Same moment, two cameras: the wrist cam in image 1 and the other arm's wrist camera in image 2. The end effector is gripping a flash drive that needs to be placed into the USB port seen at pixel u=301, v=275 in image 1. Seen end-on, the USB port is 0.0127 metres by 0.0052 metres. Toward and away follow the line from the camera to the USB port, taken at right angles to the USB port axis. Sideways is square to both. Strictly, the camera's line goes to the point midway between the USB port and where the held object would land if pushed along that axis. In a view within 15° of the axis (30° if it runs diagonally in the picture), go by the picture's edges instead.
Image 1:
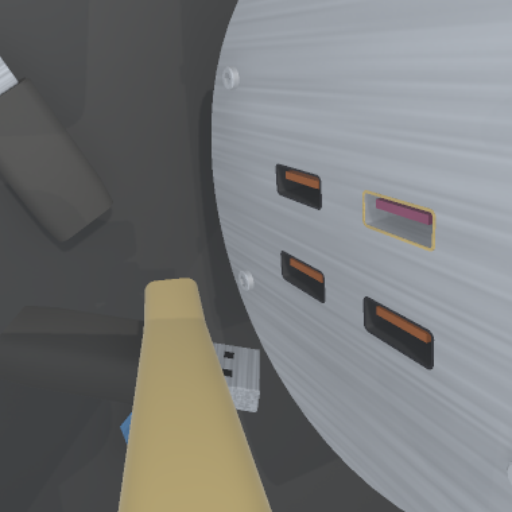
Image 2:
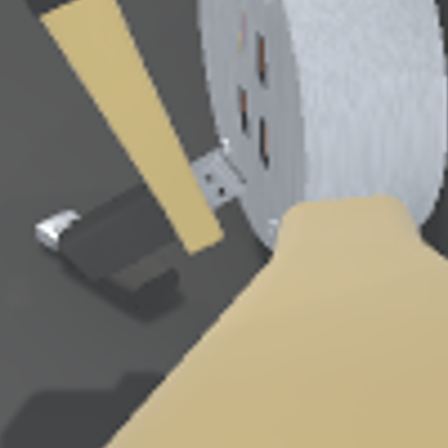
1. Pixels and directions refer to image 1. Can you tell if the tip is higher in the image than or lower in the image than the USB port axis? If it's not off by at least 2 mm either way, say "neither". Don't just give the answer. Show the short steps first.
Tip at (258, 379), USB port at (301, 275)
Gap along the axis ≈ 12.4 mm
Pushed straight in, it lands at (316, 358)
Its miss has a component of 83.2 px toward the bottom of the picture
Scale that way ≈ 5.68 px/mm
Offset = 83.2 / 5.68 = 14.6 mm
=> lower
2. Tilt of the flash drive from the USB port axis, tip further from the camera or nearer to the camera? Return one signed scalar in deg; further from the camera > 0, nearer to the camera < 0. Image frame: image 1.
-20
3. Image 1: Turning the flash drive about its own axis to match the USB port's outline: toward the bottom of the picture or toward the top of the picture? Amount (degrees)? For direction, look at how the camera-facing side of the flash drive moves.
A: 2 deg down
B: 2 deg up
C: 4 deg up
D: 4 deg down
C
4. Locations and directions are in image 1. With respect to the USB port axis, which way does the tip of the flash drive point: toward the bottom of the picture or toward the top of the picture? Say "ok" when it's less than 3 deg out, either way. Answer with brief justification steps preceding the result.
Tip at (258, 379)
30 mm back along its center line: (93, 352)
If it were straight, that would be at (93, 440)
The difference has a component of 82.6 px toward the top of the picture
At about 6.21 px/mm, that's 82.6 / 6.21 = 13.3 mm
Its back end leans asin(13.3 / 30) = 26° that way, so its tip points toward the bottom of the picture
=> down
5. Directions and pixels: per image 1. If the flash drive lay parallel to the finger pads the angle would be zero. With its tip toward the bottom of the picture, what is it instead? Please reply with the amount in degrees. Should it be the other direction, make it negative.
9
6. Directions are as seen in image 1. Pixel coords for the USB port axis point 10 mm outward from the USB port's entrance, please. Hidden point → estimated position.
(254, 289)
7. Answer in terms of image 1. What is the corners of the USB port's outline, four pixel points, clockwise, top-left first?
(281, 251), (323, 274), (324, 302), (283, 276)
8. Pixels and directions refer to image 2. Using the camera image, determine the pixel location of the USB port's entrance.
(263, 142)
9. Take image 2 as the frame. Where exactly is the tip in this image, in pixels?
(233, 168)
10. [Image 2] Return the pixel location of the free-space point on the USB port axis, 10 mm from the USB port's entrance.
(225, 149)
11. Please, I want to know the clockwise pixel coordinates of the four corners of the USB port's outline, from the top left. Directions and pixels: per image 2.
(260, 116), (266, 125), (267, 169), (261, 159)
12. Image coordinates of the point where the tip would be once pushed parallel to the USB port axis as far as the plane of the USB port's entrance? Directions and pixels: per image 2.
(282, 160)
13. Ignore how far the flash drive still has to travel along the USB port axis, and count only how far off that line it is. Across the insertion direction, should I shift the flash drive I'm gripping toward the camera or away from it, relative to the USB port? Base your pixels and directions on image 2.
I should shift it away from the camera.
